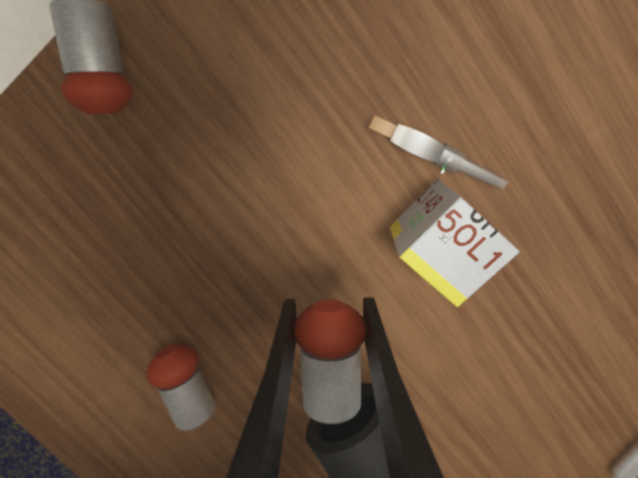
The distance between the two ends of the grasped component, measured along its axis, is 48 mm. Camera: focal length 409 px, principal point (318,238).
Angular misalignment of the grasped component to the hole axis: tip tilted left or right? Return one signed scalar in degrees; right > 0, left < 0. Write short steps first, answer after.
Tip at (331,404)
30 mm back along its center line: (330,344)
If it were straight, that would be at (299,350)
The difference has a component of 29.7 px right
At about 2.35 px/mm, that's 29.7 / 2.35 = 12.6 mm
Its rear end leans asin(12.6 / 30) = 25° that way, so its tip points left
Answer: -25
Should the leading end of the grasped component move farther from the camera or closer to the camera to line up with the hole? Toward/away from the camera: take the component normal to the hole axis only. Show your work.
Tip at (331,404), hole at (346,415)
Gap along the axis ≈ 7.4 mm
Pushed straight in, it lands at (339,417)
Its miss has a component of 1.6 px farther from the camera
Scale that way ≈ 1.32 px/mm
Offset = 1.6 / 1.32 = 1.2 mm
Answer: closer
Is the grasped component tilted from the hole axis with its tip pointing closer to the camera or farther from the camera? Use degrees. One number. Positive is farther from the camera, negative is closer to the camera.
9
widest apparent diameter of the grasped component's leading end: 55 px
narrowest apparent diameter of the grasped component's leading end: 35 px
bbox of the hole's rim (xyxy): [318, 392, 374, 440]
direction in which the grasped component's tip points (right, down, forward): [0.03, 0.97, 0.25]
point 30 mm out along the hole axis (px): (314,361)
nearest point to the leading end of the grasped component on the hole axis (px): (338,402)
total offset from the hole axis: 3.3 mm
